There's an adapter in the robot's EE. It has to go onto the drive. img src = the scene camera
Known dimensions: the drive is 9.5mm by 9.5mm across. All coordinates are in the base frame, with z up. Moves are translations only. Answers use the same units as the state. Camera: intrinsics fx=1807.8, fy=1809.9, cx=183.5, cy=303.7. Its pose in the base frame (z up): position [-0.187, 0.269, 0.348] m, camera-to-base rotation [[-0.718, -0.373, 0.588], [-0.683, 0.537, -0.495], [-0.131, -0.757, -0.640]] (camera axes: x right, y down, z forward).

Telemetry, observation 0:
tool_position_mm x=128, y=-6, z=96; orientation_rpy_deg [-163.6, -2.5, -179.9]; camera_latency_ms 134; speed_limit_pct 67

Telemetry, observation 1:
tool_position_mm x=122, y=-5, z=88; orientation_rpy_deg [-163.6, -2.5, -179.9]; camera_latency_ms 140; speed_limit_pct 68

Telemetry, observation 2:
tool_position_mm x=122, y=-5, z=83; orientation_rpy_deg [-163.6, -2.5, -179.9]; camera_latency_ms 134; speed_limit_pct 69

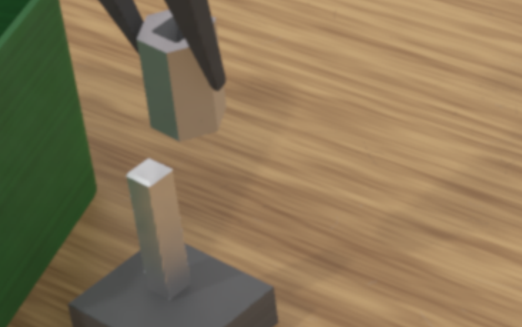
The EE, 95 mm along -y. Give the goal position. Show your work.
Now at x=122, y=-5, z=83
Move by x=0, y=-95, z=0
x: 122 + 0 = 122
y: -5 - 95 = -100
z: 83 + 0 = 83
=> x=122, y=-100, z=83

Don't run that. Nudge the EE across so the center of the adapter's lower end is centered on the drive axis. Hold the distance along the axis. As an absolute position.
x=127, y=8, z=83

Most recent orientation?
[-163.6, -2.5, -179.9]
